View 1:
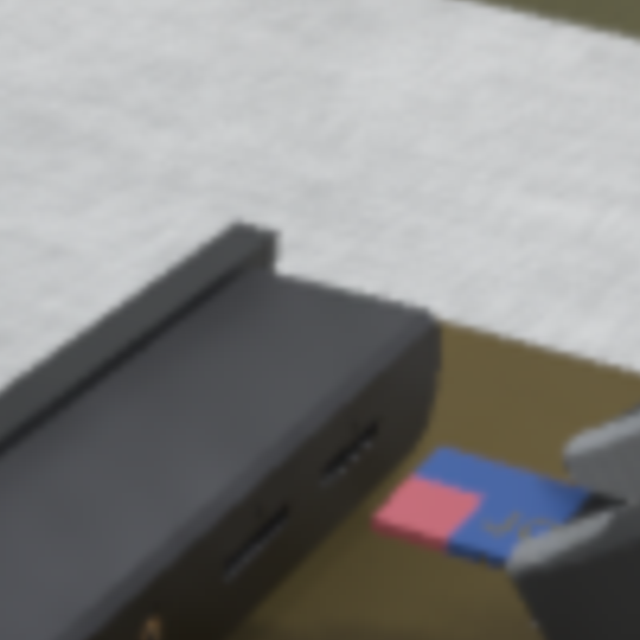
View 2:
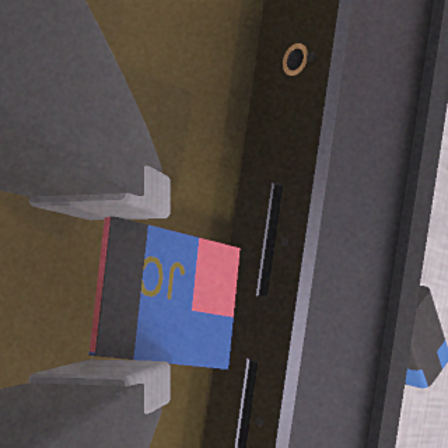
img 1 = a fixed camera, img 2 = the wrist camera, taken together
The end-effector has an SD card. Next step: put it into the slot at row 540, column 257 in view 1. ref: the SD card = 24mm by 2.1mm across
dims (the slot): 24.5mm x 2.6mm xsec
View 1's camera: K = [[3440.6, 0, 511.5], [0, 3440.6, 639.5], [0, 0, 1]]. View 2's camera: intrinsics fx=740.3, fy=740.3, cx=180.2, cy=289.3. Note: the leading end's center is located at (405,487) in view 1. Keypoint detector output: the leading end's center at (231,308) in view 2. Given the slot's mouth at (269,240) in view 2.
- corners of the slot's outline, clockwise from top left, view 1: (226,562), (289,502), (287,519), (224,579)
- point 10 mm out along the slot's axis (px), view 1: (324,557)
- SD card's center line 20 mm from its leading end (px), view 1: (534,526)
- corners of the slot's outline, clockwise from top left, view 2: (273,184), (282,184), (266,296), (257,294)
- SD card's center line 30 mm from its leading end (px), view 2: (109,286)
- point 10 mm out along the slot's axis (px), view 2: (238,234)
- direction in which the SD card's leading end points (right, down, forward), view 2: [0.74, 0.14, 0.66]
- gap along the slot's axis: 16.1 mm
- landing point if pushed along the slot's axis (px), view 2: (283,312)
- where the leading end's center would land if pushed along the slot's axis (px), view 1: (300,461)

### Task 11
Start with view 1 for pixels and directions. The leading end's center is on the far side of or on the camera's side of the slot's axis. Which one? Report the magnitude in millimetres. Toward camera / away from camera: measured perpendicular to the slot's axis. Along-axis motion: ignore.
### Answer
far side, 10.8 mm

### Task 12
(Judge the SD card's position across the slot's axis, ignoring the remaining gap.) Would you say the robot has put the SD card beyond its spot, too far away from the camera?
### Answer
Yes

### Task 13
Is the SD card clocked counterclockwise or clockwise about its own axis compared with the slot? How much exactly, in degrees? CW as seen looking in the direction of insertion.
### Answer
counterclockwise, 7 deg

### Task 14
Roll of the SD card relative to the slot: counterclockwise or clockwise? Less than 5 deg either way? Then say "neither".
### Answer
counterclockwise

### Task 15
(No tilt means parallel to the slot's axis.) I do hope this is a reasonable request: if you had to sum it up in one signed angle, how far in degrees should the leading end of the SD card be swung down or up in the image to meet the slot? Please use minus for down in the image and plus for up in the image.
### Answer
-2°

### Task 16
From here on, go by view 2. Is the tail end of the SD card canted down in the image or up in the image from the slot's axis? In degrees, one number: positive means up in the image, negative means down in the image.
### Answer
+4

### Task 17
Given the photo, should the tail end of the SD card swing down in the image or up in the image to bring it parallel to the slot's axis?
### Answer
down
